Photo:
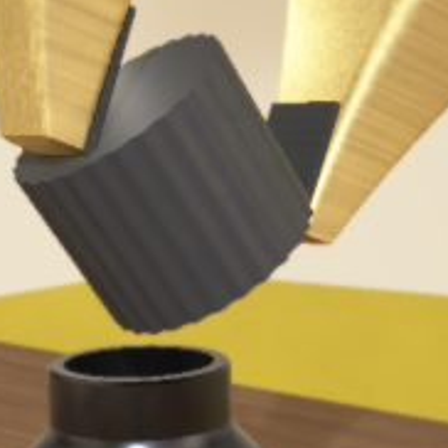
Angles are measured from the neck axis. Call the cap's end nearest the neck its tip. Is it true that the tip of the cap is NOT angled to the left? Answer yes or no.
yes
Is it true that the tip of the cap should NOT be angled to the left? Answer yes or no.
no
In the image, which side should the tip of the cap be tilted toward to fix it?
Left
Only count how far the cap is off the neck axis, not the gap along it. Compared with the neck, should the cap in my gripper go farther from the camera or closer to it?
It should go farther from the camera.
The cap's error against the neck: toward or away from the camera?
Toward
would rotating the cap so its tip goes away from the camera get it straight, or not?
no
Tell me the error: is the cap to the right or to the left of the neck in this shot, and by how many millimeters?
To the right, 13.0 millimeters
